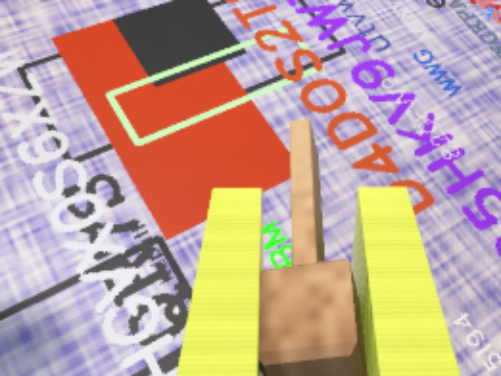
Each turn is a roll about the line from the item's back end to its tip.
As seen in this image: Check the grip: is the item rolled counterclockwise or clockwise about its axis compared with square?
Counterclockwise
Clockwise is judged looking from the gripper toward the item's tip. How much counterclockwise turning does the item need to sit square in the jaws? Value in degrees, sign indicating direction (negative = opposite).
-11
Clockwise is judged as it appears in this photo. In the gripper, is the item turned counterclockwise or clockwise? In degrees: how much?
11 deg counterclockwise
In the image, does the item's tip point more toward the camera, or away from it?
Away
